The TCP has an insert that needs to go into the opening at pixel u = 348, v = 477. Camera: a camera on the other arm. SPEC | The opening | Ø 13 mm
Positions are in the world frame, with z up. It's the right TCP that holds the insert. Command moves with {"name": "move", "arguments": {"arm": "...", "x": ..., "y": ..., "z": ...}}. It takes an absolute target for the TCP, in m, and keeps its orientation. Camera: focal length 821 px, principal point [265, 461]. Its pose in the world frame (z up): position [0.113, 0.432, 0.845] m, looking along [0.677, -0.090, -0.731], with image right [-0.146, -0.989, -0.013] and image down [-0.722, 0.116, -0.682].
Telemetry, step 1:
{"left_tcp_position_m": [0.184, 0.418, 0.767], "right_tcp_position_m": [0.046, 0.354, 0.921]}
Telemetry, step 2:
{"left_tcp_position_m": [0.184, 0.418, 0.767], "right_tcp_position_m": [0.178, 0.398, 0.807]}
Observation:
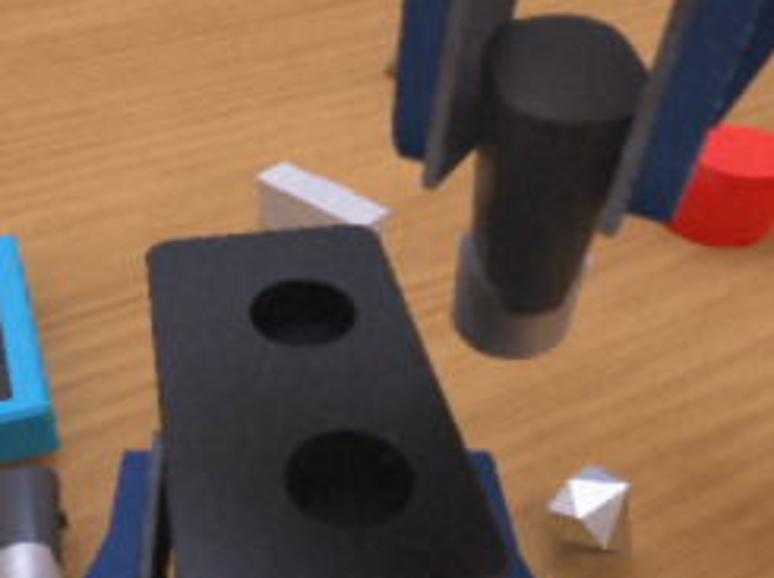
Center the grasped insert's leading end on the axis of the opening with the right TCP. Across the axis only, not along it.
{"name": "move", "arguments": {"arm": "right", "x": 0.163, "y": 0.419, "z": 0.806}}
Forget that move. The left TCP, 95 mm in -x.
{"name": "move", "arguments": {"arm": "left", "x": 0.089, "y": 0.418, "z": 0.767}}
